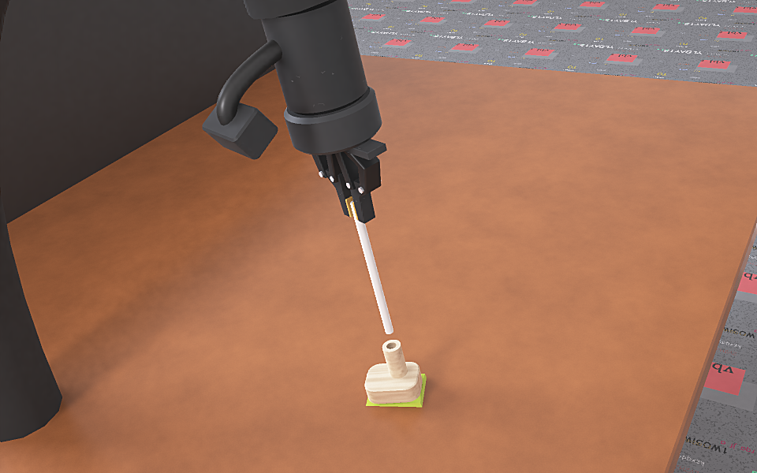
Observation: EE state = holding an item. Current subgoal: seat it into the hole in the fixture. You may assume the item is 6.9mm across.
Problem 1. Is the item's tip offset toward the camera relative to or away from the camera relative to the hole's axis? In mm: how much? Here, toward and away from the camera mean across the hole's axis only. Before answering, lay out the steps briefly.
Leading end at (389, 331), hole at (391, 345)
Gap along the axis ≈ 11.6 mm
Pushed straight in, it lands at (392, 342)
Its miss has a component of 3.1 px away from the camera
Scale that way ≈ 0.73 px/mm
Offset = 3.1 / 0.73 = 4.2 mm
Answer: Away, 4.2 mm

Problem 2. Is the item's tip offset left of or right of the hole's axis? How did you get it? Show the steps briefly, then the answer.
Leading end at (389, 331), hole at (391, 345)
Gap along the axis ≈ 11.6 mm
Pushed straight in, it lands at (392, 342)
Its miss has a component of 1.9 px right
Scale that way ≈ 1.18 px/mm
Offset = 1.9 / 1.18 = 1.6 mm
Answer: Right

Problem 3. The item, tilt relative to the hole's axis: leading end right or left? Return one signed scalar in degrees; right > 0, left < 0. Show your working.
Leading end at (389, 331)
50 mm back along its center line: (376, 283)
If it were straight, that would be at (376, 283)
The difference has a component of 0.0 px right
At about 1.23 px/mm, that's 0.0 / 1.23 = 0.0 mm
Its back end leans asin(0.0 / 50) = 0° that way
Answer: 0

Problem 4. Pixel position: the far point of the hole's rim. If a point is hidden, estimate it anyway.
(390, 342)
